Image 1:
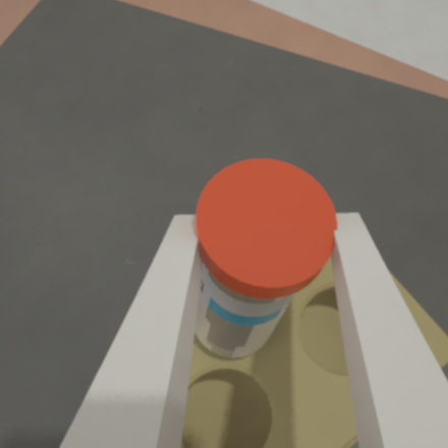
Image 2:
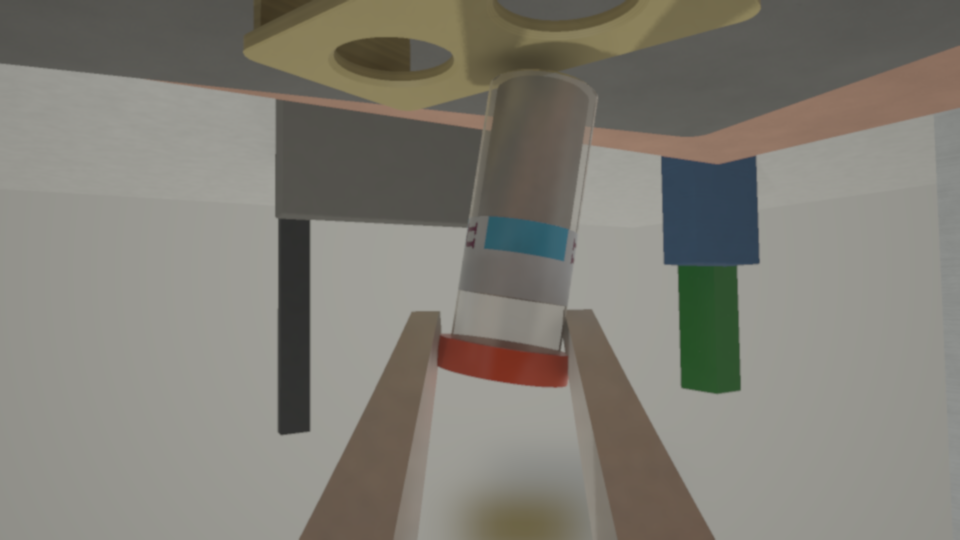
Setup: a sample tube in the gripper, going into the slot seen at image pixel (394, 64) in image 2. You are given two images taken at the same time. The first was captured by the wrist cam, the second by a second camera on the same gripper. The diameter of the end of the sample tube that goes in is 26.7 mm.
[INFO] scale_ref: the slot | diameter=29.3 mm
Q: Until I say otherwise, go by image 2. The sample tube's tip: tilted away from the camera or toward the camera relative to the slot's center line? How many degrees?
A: Away, 0.5°
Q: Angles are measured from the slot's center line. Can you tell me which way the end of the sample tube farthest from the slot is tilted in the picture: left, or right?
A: Left
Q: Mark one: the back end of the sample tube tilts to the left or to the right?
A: left
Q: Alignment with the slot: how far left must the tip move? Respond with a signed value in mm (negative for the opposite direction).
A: 37
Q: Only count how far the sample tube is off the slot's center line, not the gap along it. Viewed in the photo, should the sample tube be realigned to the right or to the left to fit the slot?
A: Left
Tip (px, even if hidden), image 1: [232, 316]
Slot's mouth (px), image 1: [345, 326]
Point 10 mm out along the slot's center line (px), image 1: [348, 316]
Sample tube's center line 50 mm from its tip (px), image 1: [254, 255]
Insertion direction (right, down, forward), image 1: [0.04, 0.53, 0.85]
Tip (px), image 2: [543, 89]
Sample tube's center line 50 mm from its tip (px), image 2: [513, 289]
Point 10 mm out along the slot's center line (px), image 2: [395, 105]
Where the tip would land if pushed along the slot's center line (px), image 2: [543, 63]
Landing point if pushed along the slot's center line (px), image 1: [233, 323]
